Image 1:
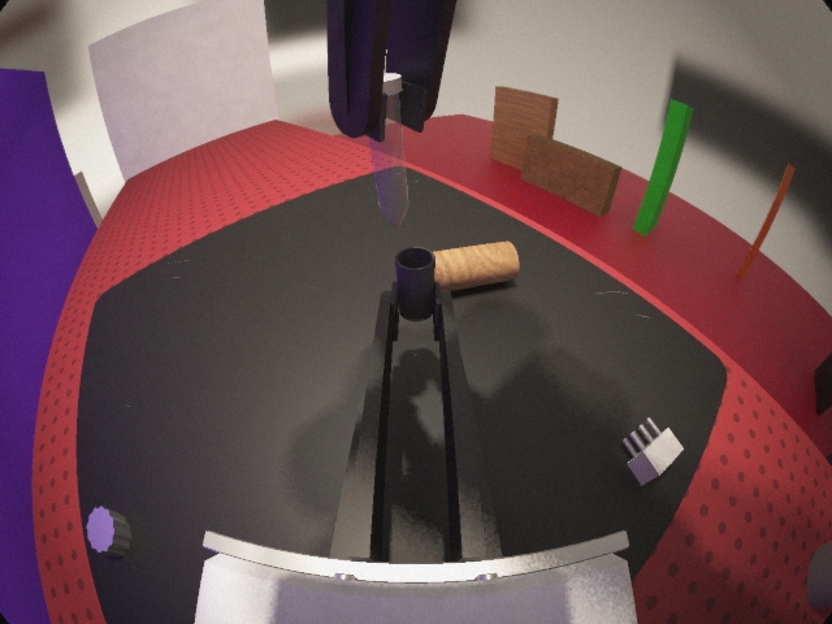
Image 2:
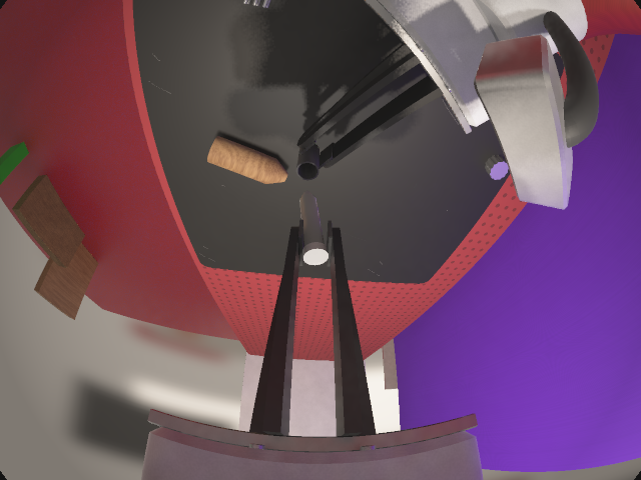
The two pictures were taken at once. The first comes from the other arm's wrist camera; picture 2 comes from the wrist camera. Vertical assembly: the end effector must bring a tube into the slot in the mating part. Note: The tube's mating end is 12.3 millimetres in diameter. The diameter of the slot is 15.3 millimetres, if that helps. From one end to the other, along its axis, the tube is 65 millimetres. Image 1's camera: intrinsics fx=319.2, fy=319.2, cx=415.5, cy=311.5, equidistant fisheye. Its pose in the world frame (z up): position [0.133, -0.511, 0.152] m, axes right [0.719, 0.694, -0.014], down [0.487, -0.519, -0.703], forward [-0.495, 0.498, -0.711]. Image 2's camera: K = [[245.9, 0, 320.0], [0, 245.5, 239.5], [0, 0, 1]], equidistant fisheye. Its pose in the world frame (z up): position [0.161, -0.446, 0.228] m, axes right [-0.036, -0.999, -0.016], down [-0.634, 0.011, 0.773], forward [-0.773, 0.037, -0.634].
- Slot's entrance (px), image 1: x=415, y=257
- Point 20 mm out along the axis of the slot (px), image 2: x=306, y=187
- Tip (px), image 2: x=306, y=192
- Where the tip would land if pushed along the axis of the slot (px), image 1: x=398, y=247

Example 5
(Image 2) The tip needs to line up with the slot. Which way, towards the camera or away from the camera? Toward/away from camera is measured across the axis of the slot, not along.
Towards
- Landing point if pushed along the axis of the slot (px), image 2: x=307, y=183
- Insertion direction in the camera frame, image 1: [0.02, 0.70, 0.71]
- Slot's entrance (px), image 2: x=307, y=171
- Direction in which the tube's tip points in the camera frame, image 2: [-0.12, -0.72, 0.69]
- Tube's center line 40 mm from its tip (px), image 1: x=386, y=143
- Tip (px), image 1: x=396, y=225
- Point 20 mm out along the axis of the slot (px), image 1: x=414, y=217

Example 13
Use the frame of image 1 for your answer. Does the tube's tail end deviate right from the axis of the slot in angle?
No

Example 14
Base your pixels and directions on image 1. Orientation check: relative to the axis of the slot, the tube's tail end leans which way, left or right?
Left
